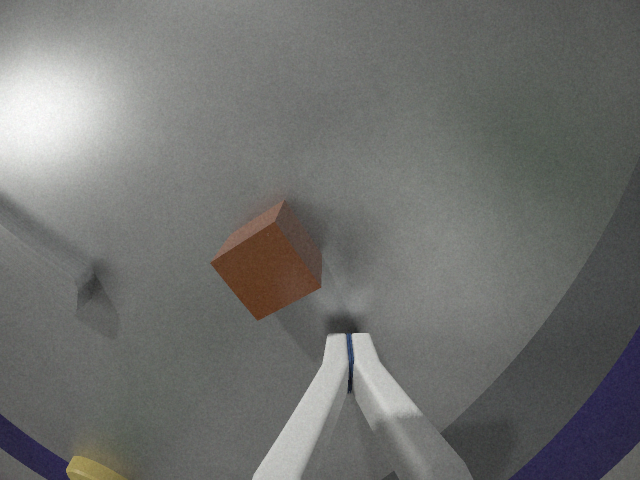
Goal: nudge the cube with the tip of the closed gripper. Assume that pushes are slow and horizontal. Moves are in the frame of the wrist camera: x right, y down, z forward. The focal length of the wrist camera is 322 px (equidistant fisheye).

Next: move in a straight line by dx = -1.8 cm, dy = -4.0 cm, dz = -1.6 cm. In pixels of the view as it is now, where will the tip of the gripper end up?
(301, 258)

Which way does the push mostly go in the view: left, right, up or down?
up

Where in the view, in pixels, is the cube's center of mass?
(270, 258)

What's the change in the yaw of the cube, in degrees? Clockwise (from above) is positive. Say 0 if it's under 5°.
-18

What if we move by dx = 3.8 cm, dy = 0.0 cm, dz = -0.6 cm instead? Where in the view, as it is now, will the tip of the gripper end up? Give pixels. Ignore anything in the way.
(439, 350)

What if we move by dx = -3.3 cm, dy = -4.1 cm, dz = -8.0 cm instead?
(190, 275)
